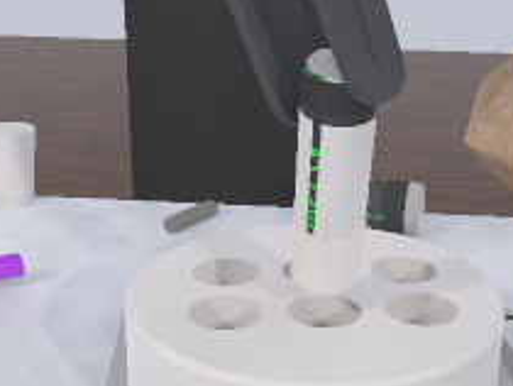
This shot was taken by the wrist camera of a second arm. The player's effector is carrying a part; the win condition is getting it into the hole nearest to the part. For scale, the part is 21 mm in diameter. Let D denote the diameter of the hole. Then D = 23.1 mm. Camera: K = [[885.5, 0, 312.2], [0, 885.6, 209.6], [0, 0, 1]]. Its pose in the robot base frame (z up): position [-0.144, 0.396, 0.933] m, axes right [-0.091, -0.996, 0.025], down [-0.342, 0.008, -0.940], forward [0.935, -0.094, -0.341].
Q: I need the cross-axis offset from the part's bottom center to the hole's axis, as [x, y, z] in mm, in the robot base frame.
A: [-2.2, 0.0, 0.0]
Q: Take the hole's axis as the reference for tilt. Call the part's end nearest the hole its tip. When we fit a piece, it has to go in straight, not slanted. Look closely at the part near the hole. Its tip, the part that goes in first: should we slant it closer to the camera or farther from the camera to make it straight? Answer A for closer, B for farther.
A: A
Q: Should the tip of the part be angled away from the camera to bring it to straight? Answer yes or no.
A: no
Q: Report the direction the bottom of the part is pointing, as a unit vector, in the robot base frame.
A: [0.25, 0.01, -0.97]
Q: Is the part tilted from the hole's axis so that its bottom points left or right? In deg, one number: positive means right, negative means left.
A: -2
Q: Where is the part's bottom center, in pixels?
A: (325, 272)
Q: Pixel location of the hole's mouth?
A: (324, 310)
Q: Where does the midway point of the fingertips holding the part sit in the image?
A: (344, 113)
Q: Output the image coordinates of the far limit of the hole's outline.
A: (325, 294)
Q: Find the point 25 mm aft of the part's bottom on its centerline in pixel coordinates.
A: (330, 205)
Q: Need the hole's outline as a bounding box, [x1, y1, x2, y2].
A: [287, 294, 362, 327]
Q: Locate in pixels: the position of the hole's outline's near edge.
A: (324, 327)
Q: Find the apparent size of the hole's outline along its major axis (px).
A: 74
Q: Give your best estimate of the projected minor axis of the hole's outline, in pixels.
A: 33
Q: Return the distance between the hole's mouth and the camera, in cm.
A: 27.6 cm
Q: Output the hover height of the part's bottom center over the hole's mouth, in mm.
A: 11.8
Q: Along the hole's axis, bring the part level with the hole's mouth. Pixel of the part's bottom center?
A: (324, 307)
